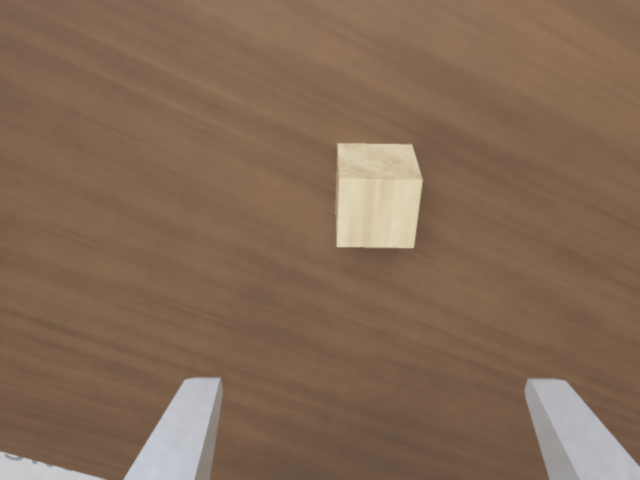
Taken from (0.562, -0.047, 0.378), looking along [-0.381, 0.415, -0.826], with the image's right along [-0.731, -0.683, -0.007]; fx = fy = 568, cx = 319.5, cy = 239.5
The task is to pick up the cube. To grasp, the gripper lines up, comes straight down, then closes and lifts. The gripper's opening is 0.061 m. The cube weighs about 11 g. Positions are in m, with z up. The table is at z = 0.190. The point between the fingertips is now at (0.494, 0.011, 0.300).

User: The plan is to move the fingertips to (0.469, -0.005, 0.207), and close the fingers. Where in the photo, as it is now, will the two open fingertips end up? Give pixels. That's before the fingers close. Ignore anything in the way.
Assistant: (348, 184) and (527, 184)

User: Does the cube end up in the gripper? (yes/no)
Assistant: no

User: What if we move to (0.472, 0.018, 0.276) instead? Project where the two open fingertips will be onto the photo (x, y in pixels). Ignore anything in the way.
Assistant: (285, 367) and (524, 368)

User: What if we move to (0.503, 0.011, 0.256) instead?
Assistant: (221, 237) and (457, 237)
